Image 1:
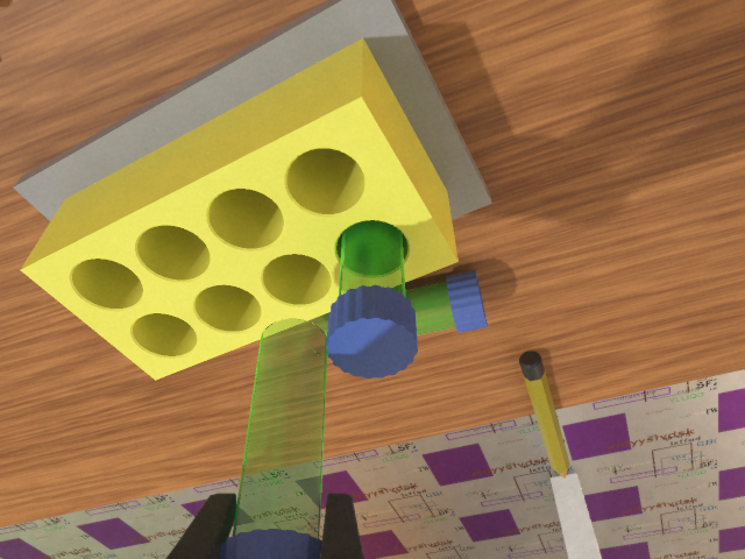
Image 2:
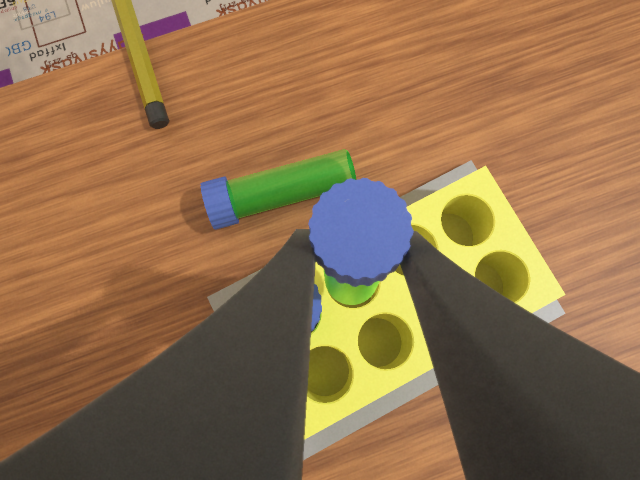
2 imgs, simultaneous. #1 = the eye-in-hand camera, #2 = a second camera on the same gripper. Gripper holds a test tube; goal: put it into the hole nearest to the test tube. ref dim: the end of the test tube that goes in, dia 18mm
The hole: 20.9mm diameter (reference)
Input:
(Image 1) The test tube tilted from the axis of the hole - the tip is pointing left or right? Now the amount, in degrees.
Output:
Left, 1 degree
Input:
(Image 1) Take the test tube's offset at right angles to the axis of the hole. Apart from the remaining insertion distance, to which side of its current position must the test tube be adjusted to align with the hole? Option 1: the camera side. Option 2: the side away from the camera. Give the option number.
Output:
2
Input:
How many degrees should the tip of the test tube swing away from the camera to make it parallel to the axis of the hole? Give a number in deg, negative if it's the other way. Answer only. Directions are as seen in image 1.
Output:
2
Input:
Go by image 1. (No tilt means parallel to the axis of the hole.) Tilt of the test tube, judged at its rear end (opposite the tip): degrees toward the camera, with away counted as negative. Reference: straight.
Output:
-2°
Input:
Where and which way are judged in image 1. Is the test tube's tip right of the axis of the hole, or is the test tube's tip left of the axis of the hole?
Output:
Right
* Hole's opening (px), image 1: x=297, y=281
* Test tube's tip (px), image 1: x=294, y=338
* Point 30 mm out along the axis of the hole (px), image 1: x=287, y=356
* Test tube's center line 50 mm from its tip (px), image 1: x=278, y=517
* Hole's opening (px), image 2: x=352, y=280
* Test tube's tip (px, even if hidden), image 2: x=351, y=278
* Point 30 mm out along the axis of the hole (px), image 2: x=357, y=269
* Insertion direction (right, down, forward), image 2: [0.00, 0.20, 0.98]
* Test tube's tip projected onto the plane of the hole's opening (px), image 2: x=347, y=287
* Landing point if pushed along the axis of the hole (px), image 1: x=302, y=275
